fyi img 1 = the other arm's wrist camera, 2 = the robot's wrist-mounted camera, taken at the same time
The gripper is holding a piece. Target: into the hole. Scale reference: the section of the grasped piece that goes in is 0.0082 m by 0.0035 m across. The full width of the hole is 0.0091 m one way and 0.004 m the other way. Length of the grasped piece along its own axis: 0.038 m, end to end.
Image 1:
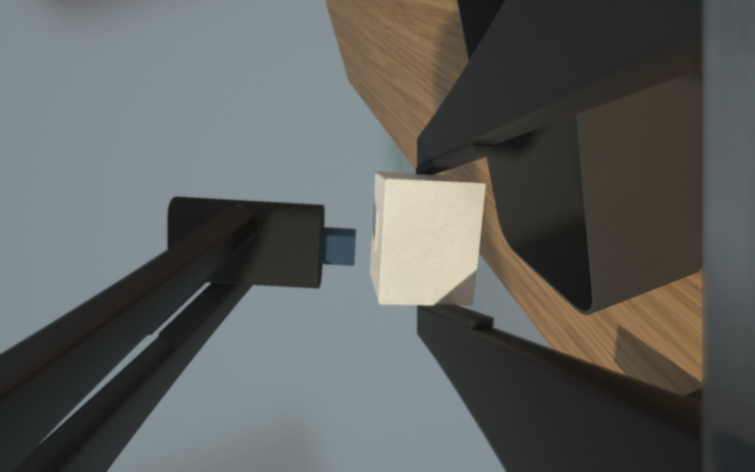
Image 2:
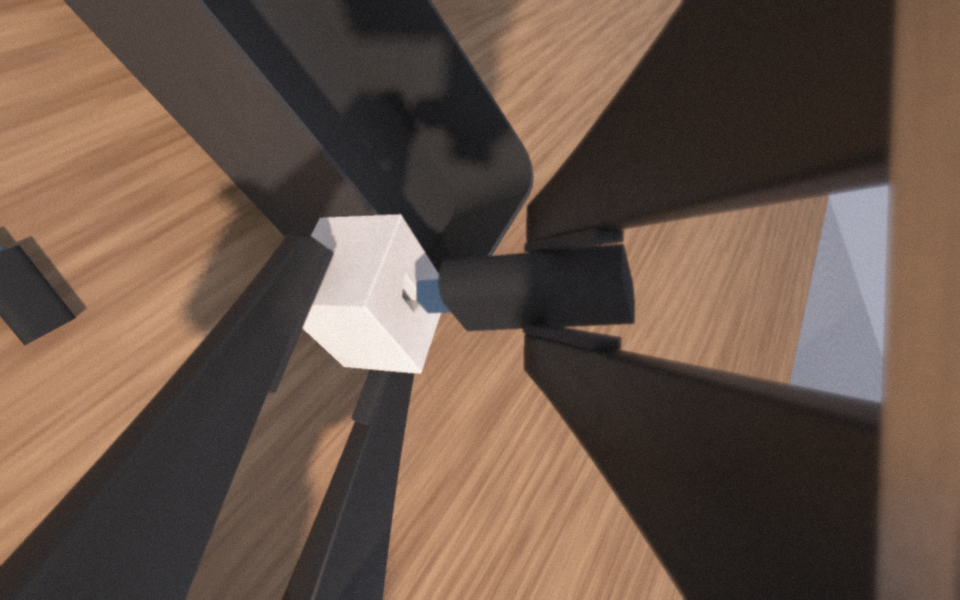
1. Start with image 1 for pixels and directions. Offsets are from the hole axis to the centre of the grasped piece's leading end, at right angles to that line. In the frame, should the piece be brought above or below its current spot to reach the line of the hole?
Above

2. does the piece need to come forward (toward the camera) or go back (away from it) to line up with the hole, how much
back, 1.9 mm

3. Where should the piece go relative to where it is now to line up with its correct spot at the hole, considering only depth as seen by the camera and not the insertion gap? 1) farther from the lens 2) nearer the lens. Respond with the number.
1

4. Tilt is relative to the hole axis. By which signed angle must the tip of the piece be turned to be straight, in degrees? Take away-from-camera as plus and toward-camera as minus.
+6°

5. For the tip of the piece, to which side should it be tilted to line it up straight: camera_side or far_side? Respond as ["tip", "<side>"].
["tip", "far_side"]
